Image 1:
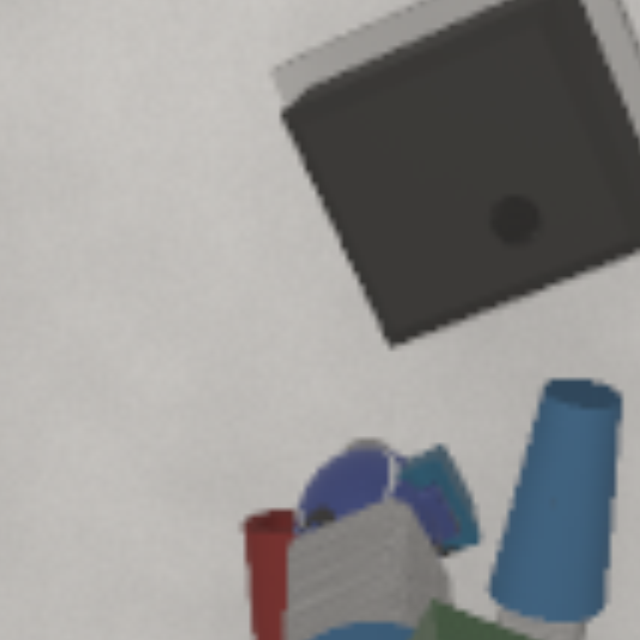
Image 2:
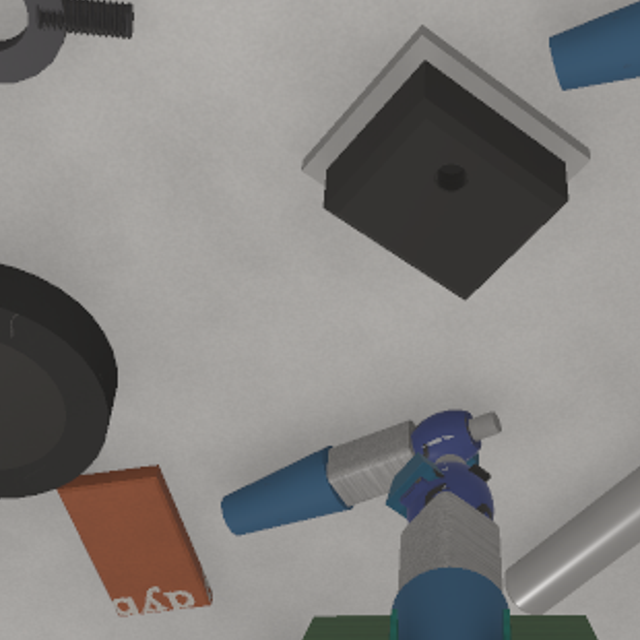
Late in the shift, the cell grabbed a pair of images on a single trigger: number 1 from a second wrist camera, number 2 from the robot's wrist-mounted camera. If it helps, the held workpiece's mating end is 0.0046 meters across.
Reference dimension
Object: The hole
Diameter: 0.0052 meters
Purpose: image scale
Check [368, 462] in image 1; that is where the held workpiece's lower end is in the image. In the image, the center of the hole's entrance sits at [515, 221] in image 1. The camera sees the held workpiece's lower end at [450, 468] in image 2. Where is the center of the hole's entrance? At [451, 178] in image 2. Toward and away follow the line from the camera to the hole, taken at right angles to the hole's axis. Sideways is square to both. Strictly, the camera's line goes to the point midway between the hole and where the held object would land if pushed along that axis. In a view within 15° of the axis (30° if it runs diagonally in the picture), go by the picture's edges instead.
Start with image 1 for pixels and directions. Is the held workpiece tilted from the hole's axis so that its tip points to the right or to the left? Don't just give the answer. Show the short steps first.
Tip at [368, 462]
20 mm back along its center line: [370, 591]
If it were straight, that would be at [307, 562]
The difference has a component of 69.3 px to the right
At about 13.88 px/mm, that's 69.3 / 13.88 = 5.0 mm
Its back end leans asin(5.0 / 20) = 14° that way, so its tip points to the left
Final answer: left
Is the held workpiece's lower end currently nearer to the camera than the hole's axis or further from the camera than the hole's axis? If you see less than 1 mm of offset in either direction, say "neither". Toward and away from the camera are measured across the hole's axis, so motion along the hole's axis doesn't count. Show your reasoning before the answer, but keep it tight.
Image 1: tip at [368, 462], hole at [515, 221]
Image 2: tip at [450, 468], hole at [451, 178]
Let g be the gap along the axis, d the offset away from image 1's camera, and s the offset to the right in image 1
s ≈ 0.0 mm
In image 1 it looks 21.8 mm out along the axis: 0.32 g + 0.95 d = 21.8
In image 2 it looks 38.2 mm out along the axis: 0.55 g + 0.05 d - 0.83 s = 38.2
Solving: g = 69.5 mm, d = -0.5 mm
Final answer: neither
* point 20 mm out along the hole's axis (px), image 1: [480, 279]
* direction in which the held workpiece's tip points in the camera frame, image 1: [0.00, -0.57, 0.82]
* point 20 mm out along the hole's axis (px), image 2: [451, 250]
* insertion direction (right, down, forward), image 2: [-0.02, -0.70, 0.71]
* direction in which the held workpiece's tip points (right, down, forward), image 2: [-0.03, -0.50, 0.87]
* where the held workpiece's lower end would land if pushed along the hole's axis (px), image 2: [450, 178]
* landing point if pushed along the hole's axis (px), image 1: [516, 219]
